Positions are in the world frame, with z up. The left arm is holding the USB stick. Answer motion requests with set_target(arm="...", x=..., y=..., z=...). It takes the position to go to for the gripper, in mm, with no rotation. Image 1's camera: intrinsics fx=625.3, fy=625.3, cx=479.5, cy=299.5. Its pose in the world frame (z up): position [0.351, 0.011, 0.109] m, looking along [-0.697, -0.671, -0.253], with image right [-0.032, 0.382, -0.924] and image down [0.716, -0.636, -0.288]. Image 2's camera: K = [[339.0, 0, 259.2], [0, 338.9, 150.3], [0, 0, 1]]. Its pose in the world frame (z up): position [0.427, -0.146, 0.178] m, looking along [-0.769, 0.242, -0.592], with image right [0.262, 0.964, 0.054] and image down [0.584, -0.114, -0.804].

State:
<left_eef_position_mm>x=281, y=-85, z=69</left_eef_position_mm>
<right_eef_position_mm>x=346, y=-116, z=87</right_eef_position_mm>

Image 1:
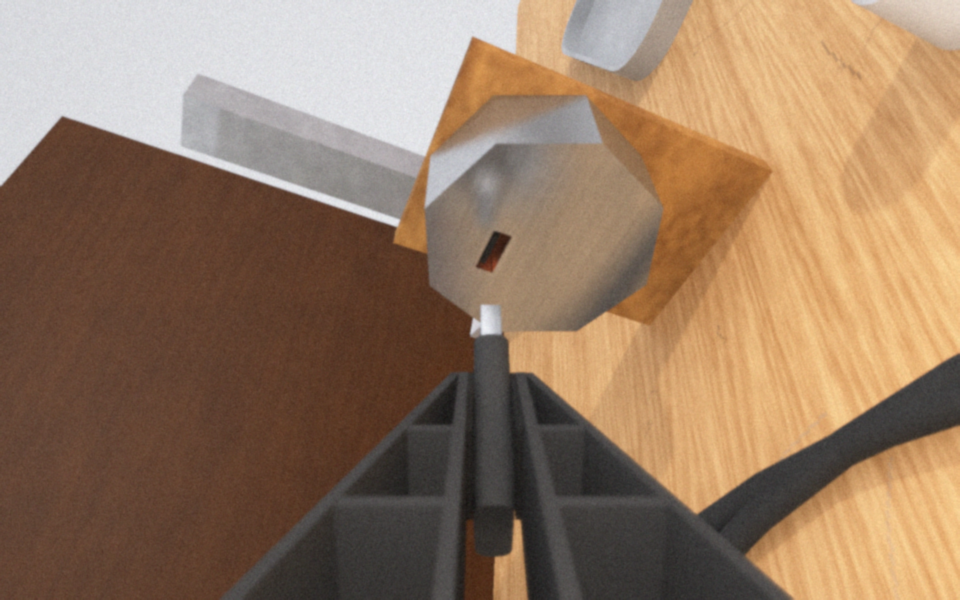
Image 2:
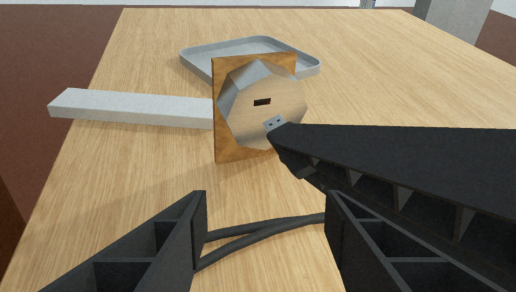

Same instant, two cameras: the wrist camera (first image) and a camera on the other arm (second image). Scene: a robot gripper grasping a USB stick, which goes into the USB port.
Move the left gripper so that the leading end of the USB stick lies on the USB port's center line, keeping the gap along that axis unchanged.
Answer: set_target(arm="left", x=281, y=-82, z=69)
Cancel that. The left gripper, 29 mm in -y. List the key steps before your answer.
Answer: Now at x=281, y=-85, z=69
Move by x=0, y=-29, z=0
x: 281 + 0 = 281
y: -85 - 29 = -114
z: 69 + 0 = 69
Final answer: set_target(arm="left", x=281, y=-114, z=69)
